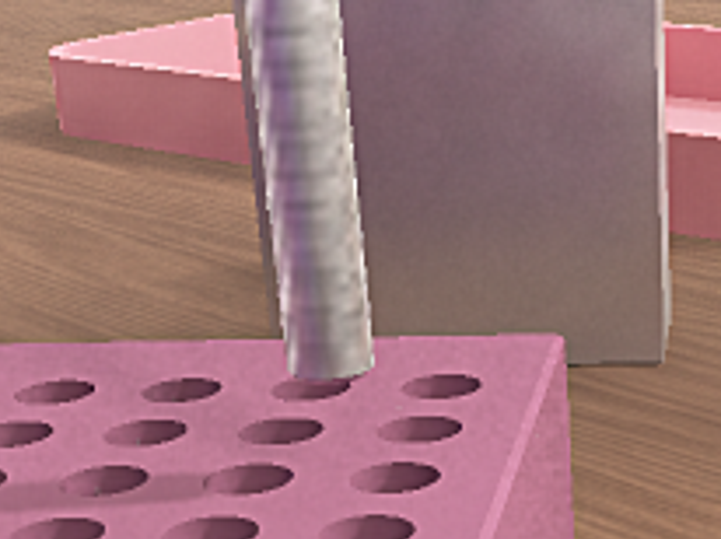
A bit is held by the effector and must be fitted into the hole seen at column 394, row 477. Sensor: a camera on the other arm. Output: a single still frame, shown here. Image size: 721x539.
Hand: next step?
Shift the bit 4.0 mm right and 1.2 mm toward the camera. Then slide it straight in.
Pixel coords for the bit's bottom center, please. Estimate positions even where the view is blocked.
[332, 374]
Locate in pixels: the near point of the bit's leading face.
[332, 384]
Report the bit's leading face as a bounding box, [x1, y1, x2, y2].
[297, 364, 366, 385]
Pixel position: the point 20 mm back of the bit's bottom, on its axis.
[302, 101]
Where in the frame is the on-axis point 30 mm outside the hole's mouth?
[357, 72]
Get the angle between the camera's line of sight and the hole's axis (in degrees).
71°
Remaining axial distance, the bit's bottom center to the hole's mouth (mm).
8.2 mm
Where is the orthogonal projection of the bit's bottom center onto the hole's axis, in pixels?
[385, 375]
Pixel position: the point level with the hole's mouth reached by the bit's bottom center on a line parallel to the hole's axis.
[342, 477]
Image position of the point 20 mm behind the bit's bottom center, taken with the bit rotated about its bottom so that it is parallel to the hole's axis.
[303, 101]
